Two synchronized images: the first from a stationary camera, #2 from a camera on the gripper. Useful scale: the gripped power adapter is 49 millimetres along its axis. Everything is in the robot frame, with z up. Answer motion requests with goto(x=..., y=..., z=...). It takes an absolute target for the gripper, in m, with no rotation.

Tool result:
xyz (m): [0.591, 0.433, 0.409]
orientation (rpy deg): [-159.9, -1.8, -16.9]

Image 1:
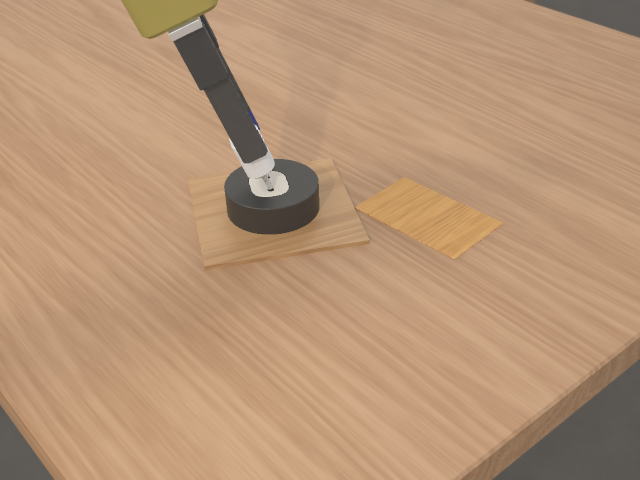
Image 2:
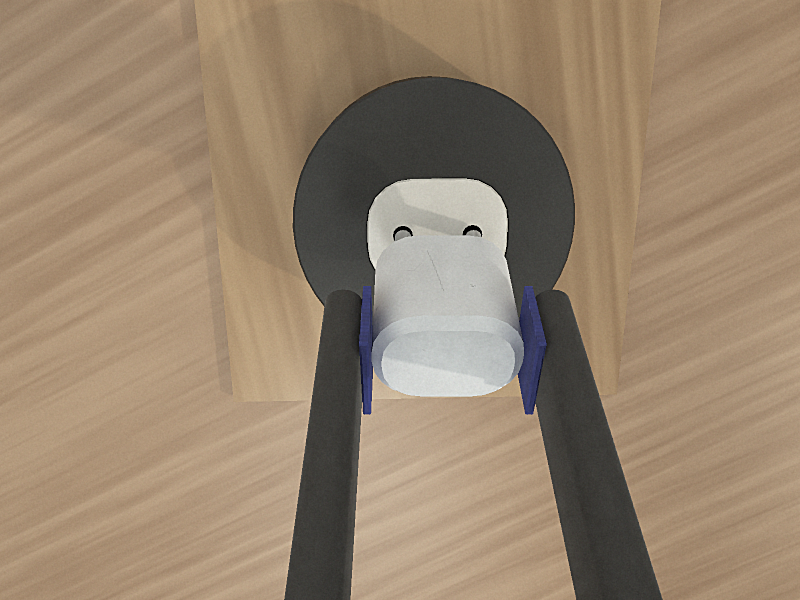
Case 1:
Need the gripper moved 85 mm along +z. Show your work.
Now at [0.591, 0.433, 0.409]
Move by [0.000, 0.000, 0.085]
x: 0.591 + 0.000 = 0.591
y: 0.433 + 0.000 = 0.433
z: 0.409 + 0.085 = 0.494
So: goto(x=0.591, y=0.433, z=0.494)
